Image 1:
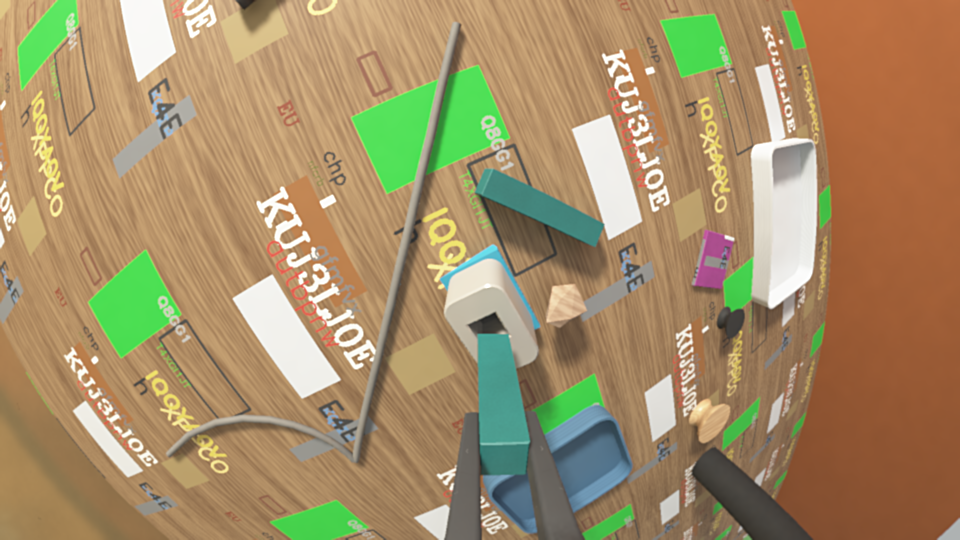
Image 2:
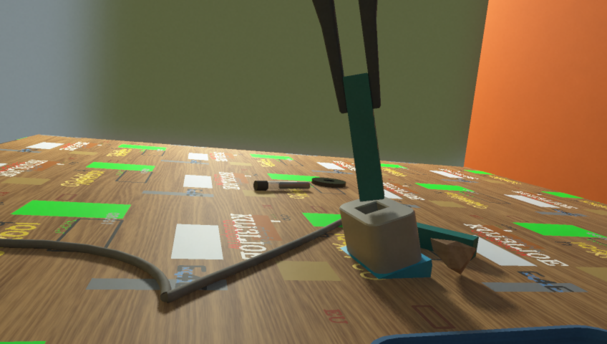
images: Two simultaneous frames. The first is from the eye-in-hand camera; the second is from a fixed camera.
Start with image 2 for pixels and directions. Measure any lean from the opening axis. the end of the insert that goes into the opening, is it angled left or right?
left
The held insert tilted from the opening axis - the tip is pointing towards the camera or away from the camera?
Towards
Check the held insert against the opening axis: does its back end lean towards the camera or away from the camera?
Away
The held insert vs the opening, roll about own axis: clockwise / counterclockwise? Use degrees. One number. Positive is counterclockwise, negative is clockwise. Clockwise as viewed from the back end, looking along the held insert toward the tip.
-28.8
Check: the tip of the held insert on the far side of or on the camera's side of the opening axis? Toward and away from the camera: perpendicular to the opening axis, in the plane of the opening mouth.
Camera's side
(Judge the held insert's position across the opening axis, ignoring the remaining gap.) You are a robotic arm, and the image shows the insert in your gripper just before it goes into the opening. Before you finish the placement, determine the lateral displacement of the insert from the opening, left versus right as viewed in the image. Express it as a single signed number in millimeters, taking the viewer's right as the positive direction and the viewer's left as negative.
+1.9 mm
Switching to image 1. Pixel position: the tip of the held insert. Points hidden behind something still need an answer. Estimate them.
(492, 347)
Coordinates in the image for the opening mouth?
(488, 331)
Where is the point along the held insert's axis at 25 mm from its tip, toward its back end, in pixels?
(495, 370)
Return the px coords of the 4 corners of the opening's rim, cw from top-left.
(467, 325), (495, 313), (509, 336), (482, 347)
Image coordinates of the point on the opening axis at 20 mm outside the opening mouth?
(489, 352)
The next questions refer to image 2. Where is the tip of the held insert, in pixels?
(372, 198)
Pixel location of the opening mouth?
(371, 207)
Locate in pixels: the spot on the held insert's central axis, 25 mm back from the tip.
(367, 163)
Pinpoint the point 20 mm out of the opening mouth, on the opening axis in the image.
(366, 181)
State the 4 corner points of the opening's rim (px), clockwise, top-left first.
(355, 207), (376, 201), (387, 206), (366, 213)
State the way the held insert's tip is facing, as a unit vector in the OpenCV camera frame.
[0.15, 0.98, 0.10]
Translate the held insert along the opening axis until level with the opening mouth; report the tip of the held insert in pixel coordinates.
(374, 209)
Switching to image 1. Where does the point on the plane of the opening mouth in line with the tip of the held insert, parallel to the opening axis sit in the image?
(492, 338)
